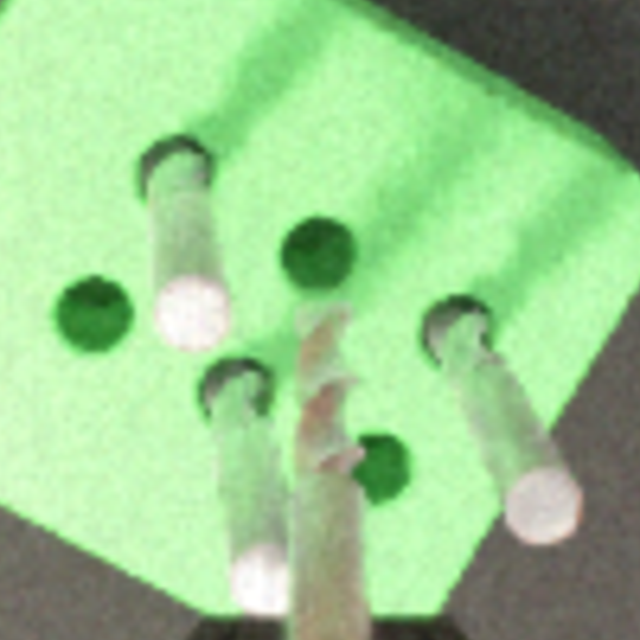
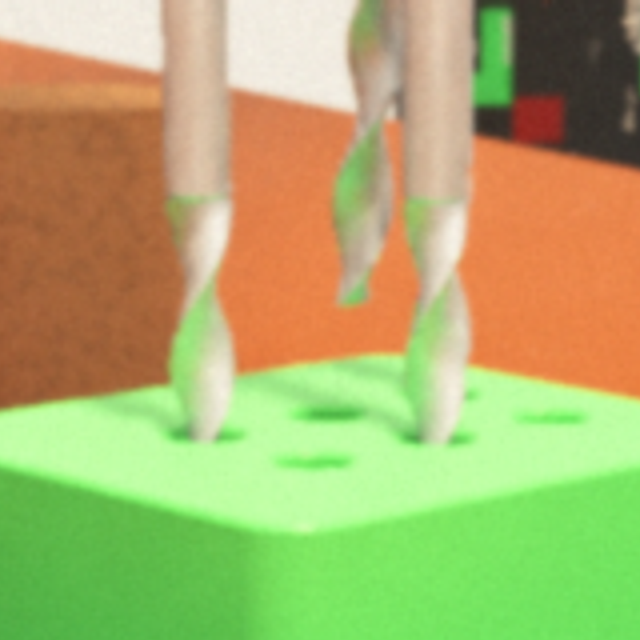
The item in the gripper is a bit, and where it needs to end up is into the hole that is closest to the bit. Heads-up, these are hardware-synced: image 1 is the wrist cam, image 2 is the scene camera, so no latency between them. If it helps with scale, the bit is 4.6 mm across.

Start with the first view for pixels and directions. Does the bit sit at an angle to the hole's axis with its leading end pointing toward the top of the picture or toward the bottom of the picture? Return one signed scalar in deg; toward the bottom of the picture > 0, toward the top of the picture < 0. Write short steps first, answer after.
Leading end at (328,313)
30 mm back along its center line: (327,500)
If it were straight, that would be at (367,436)
The difference has a component of 65.0 px toward the bottom of the picture
At about 16.46 px/mm, that's 65.0 / 16.46 = 3.9 mm
Its rear end leans asin(3.9 / 30) = 7° that way, so its leading end points toward the top of the picture
Final answer: -7
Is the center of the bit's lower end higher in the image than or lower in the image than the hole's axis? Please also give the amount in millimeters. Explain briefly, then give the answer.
Leading end at (328,313), hole at (319,255)
Gap along the axis ≈ 8.5 mm
Pushed straight in, it lands at (319,285)
Its miss has a component of 29.5 px toward the bottom of the picture
Scale that way ≈ 13.73 px/mm
Offset = 29.5 / 13.73 = 2.1 mm
Final answer: 2.1 mm lower
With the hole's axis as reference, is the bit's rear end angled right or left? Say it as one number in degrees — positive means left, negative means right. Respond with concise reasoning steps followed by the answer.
Leading end at (328,313)
30 mm back along its center line: (327,500)
If it were straight, that would be at (367,436)
The difference has a component of 38.9 px left
At about 17.12 px/mm, that's 38.9 / 17.12 = 2.3 mm
Its rear end leans asin(2.3 / 30) = 4° that way, so its leading end points right
Final answer: +4
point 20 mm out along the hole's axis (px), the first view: (342,323)
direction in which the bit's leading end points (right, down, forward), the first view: [0.00, -0.37, 0.93]
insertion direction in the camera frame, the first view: [-0.07, -0.24, 0.97]
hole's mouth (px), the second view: (326,413)
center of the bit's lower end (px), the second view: (353,299)
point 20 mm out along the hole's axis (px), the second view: (322,136)
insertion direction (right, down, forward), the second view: [-0.02, 0.94, 0.35]
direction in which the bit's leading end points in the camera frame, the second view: [-0.13, 0.89, 0.44]
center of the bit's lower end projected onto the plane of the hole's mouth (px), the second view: (354,415)
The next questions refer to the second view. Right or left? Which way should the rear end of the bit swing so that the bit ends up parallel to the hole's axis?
left
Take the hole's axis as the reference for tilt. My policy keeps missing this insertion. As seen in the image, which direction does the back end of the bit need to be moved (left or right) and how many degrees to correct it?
Left, 6 degrees
